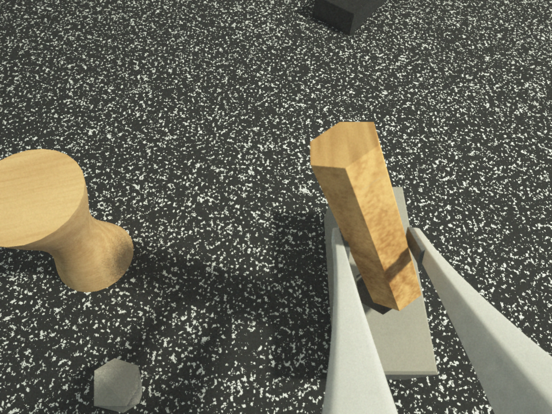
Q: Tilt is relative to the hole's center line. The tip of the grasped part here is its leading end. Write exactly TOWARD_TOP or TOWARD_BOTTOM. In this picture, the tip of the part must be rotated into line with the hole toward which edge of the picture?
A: TOWARD_TOP
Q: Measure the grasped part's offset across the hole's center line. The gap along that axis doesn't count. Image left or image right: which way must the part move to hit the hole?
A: Image left
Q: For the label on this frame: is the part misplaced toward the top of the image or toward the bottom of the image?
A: Bottom
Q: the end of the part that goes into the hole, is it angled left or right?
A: right
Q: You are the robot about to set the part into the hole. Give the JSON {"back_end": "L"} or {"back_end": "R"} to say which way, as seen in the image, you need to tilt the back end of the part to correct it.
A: {"back_end": "R"}
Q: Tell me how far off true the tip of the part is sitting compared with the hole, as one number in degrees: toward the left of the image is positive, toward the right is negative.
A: -25°
